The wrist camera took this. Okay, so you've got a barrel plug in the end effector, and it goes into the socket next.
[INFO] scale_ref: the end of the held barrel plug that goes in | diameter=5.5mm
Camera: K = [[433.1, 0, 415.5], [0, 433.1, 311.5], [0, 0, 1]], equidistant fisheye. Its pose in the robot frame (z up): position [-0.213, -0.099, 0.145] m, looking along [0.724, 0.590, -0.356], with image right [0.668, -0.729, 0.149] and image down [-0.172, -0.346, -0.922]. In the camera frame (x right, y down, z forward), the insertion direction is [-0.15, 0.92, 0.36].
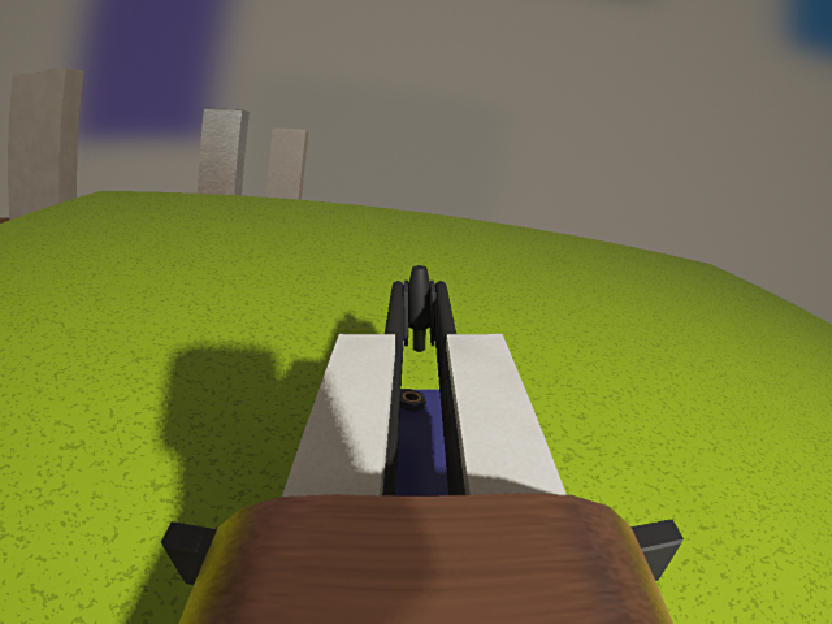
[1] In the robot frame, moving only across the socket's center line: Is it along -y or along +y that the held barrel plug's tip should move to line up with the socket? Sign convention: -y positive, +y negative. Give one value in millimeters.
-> 3.0

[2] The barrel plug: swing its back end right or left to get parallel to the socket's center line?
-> right

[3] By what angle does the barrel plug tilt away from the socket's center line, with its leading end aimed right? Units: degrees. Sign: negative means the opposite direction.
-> 8

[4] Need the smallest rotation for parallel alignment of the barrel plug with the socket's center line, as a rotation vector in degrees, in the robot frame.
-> [6, 7, 0]

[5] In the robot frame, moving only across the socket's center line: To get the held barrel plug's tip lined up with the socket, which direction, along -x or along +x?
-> -x

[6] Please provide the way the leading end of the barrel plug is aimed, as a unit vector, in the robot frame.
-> [0.11, -0.10, -0.99]

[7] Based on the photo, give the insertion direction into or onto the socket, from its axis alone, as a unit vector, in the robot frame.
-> [0.00, 0.00, -1.00]

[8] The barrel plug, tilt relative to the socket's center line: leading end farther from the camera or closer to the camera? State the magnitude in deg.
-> farther, 2 deg

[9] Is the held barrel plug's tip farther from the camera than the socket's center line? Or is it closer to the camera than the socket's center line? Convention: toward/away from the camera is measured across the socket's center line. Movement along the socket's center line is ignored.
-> farther
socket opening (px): (411, 396)
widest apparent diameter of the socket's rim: 14 px
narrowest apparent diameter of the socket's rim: 7 px
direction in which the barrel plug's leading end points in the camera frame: [0.00, 0.93, 0.38]
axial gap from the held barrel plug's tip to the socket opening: 20.1 mm
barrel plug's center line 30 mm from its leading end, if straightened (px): (430, 281)
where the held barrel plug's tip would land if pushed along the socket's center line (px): (412, 391)
